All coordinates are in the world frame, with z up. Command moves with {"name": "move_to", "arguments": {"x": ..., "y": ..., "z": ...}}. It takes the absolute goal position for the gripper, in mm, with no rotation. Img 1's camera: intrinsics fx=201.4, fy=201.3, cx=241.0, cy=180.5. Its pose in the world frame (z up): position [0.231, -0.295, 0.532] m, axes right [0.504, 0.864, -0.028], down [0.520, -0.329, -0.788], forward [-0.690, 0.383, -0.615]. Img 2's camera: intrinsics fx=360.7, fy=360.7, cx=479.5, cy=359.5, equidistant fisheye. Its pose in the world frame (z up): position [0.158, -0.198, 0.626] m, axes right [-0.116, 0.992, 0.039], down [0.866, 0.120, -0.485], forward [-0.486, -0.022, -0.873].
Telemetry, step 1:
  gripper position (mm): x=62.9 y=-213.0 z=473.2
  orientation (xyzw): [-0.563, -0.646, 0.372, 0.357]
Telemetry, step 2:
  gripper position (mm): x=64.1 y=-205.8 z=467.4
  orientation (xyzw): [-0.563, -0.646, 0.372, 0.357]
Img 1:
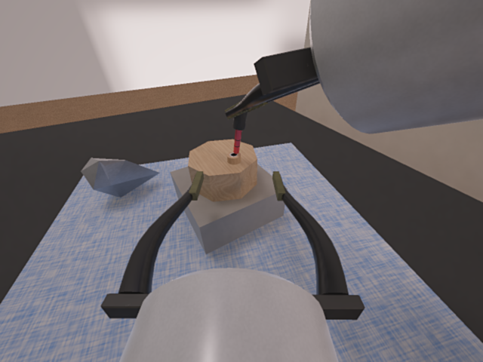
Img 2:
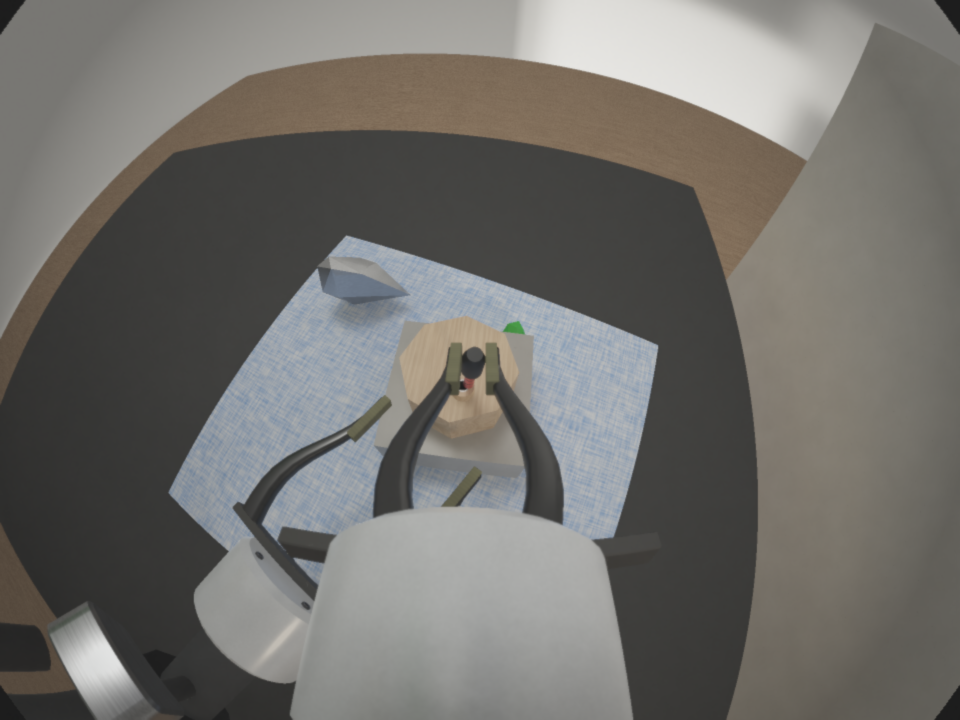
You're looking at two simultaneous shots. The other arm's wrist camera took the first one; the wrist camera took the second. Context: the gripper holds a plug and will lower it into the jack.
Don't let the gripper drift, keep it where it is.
{"name": "move_to", "arguments": {"x": 64.1, "y": -205.8, "z": 467.4}}
